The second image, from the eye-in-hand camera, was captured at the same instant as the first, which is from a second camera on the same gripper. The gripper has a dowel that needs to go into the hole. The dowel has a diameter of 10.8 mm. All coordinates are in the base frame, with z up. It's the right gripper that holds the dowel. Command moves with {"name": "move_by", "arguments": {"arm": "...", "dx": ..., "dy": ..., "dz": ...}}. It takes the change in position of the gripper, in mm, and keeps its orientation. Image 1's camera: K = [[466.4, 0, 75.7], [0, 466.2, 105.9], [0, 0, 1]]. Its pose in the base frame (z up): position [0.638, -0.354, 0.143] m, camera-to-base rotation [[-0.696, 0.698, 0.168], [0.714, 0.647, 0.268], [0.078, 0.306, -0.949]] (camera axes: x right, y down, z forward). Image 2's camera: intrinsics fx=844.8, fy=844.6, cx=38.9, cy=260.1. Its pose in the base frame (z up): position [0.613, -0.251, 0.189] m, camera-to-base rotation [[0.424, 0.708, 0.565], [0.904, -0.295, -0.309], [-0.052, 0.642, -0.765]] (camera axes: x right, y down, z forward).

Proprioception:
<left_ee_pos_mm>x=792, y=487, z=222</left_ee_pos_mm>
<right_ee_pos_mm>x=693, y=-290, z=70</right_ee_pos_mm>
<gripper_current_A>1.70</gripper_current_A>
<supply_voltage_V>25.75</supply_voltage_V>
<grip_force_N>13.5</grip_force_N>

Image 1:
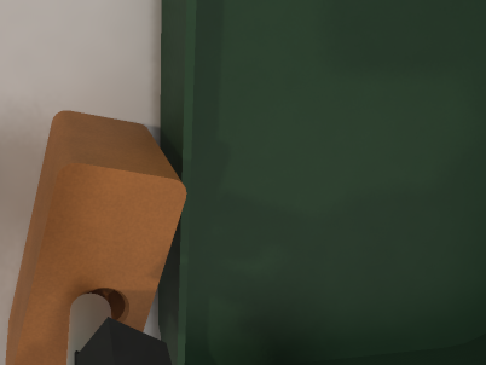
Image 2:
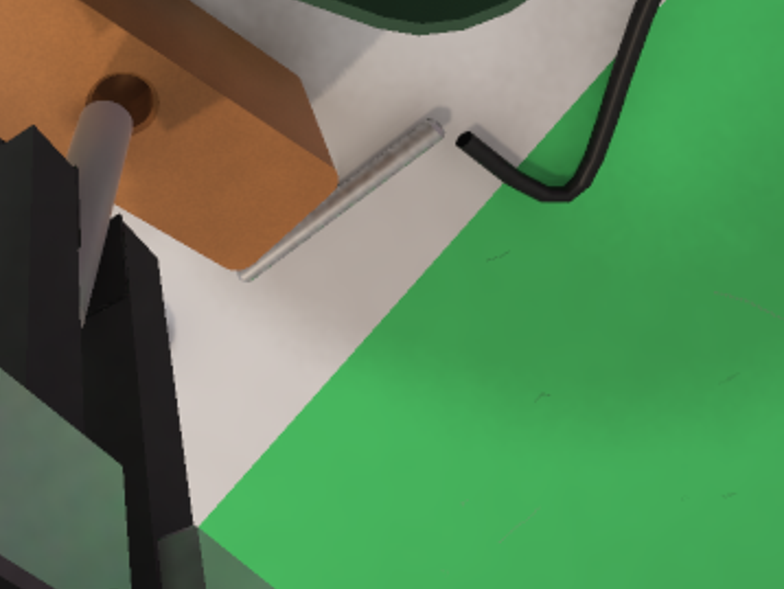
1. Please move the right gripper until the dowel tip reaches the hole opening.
{"name": "move_by", "arguments": {"arm": "right", "dx": -1, "dy": 4, "dz": -2}}
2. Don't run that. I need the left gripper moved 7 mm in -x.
{"name": "move_by", "arguments": {"arm": "left", "dx": -7, "dy": 0, "dz": 0}}
